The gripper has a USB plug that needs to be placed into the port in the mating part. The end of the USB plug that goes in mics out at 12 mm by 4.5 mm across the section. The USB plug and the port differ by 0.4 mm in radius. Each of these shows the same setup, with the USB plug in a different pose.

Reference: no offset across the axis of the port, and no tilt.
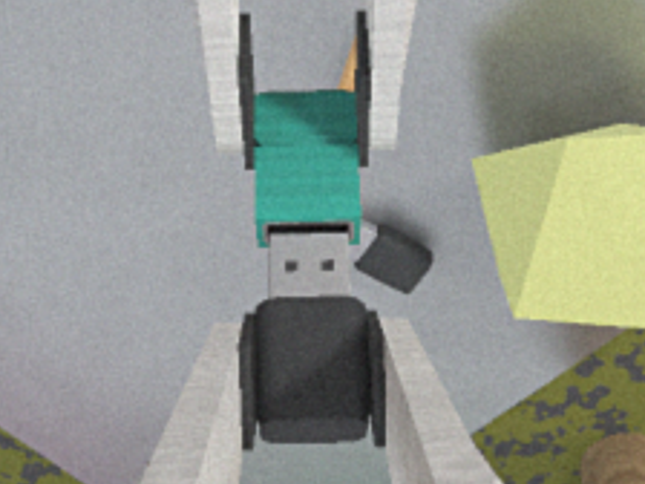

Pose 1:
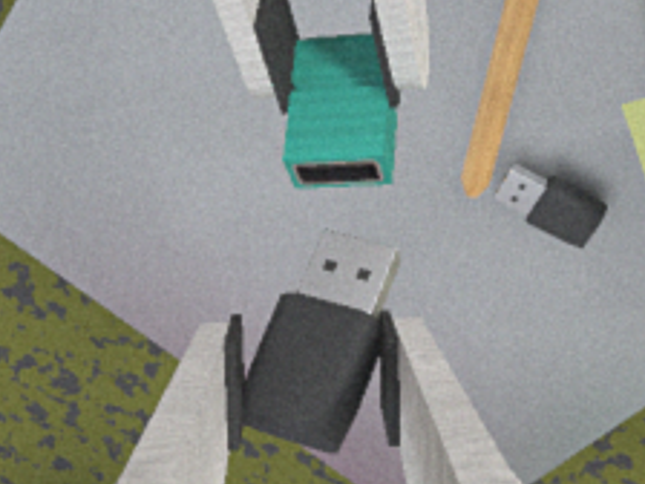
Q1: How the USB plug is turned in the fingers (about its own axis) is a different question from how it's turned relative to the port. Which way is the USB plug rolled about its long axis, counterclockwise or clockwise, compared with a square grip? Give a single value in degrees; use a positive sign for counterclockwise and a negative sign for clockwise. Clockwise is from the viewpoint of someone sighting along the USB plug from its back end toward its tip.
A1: 12
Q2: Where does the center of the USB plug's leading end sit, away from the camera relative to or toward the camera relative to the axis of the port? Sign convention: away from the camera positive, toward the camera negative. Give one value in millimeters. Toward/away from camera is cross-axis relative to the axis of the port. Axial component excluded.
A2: -2
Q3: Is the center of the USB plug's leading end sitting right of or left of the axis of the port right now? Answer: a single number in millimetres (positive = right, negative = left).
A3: 5
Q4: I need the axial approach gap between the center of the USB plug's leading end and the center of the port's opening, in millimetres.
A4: 13 mm

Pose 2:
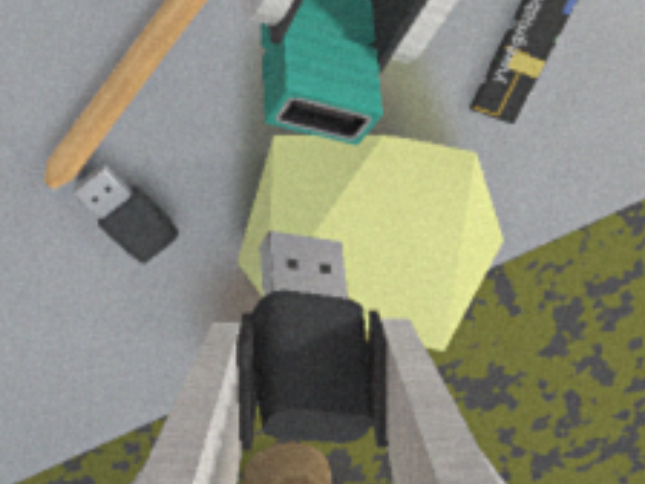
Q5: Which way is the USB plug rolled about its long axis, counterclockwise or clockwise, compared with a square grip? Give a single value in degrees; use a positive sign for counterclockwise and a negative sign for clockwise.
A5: -22
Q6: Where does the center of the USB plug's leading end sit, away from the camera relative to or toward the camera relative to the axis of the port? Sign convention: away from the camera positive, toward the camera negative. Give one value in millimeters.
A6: 11
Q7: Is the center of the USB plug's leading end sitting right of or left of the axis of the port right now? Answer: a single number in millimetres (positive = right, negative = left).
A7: -5
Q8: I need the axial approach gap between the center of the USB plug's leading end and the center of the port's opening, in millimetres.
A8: 15 mm
